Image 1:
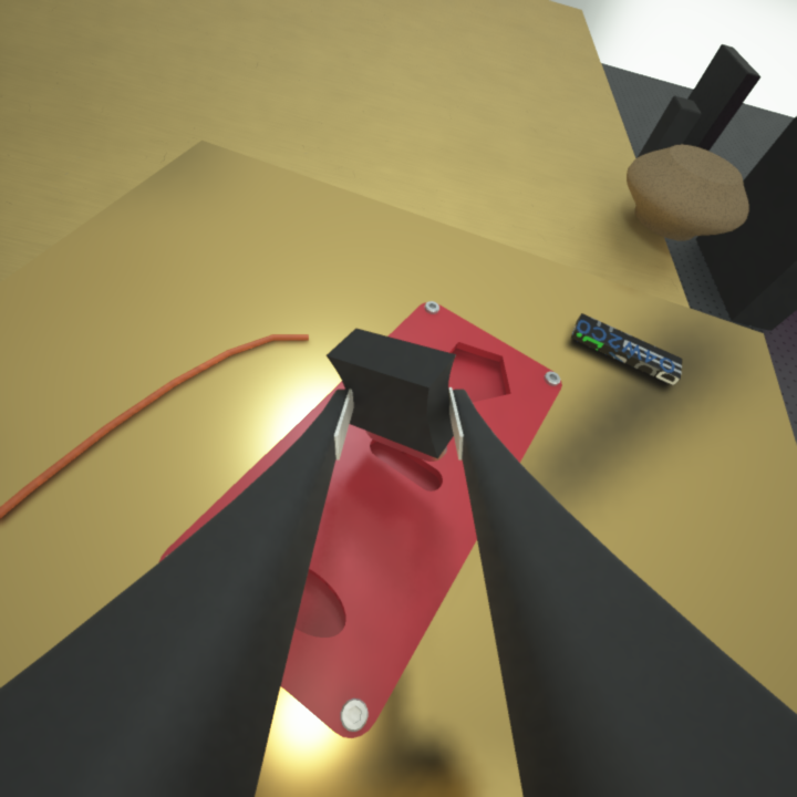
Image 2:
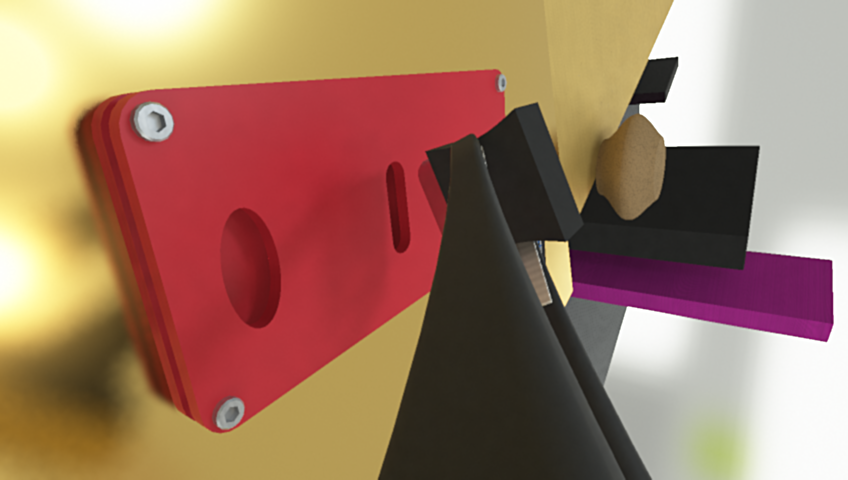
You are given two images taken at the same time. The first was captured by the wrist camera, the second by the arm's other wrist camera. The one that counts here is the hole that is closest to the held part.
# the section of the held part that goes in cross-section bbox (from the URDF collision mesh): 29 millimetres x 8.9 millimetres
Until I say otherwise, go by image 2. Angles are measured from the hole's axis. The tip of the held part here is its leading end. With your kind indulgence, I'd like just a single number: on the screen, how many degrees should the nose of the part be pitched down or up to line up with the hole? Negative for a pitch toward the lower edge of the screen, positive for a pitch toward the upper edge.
+20°
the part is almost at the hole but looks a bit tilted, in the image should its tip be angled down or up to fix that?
its tip should be angled up.
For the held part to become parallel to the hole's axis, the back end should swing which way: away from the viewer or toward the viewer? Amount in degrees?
Away, 7°
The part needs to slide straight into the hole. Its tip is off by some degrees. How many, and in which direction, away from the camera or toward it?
7 degrees, away from the camera.
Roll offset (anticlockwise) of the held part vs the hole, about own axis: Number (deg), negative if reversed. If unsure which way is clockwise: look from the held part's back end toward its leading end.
1
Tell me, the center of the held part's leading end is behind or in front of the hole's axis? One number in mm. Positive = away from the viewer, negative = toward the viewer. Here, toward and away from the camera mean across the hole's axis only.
-3.6
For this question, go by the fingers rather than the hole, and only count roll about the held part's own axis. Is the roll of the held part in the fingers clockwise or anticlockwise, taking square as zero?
Clockwise
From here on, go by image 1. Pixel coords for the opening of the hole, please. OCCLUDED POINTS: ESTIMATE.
(405, 462)
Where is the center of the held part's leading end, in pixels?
(405, 440)
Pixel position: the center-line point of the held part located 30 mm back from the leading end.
(391, 367)
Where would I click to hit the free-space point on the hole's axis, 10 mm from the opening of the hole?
(411, 448)
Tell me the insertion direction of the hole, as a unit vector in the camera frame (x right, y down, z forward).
[-0.18, 0.57, 0.80]
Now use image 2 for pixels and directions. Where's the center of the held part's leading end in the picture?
(441, 209)
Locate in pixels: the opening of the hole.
(398, 208)
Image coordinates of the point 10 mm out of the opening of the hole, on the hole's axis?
(425, 211)
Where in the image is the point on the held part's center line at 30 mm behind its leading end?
(535, 175)
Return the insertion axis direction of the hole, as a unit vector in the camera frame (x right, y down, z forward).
[-0.81, -0.11, 0.57]
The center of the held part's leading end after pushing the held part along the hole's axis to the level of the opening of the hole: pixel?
(391, 205)
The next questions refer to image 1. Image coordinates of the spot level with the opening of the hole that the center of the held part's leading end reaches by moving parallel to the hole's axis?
(396, 466)
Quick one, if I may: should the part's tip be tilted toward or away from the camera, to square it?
Away
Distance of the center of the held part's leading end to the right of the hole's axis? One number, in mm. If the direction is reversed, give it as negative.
-2.6
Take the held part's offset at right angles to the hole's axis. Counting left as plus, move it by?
-2.6 mm
